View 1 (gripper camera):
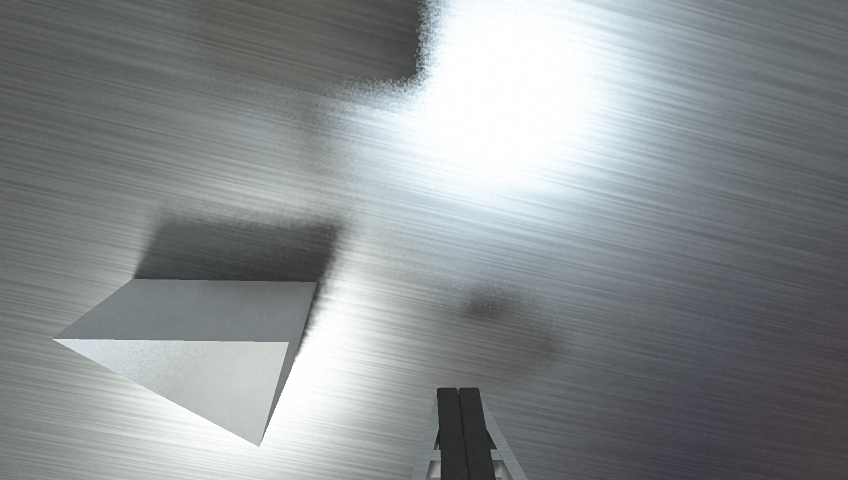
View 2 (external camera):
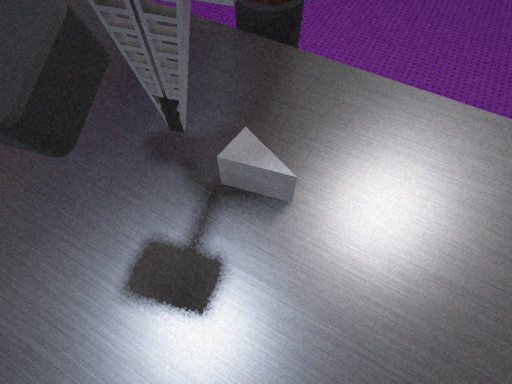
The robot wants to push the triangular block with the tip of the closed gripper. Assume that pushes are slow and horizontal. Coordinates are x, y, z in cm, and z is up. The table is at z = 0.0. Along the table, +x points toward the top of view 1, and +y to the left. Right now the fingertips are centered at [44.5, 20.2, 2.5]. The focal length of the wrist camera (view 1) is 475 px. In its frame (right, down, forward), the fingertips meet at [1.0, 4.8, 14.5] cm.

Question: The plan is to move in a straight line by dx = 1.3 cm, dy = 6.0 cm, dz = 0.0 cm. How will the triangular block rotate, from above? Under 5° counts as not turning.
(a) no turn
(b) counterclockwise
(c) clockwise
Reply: a

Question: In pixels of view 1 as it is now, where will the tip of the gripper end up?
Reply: [256, 361]

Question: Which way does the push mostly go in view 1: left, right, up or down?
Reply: left

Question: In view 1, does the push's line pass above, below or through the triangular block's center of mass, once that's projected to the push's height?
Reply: Through it
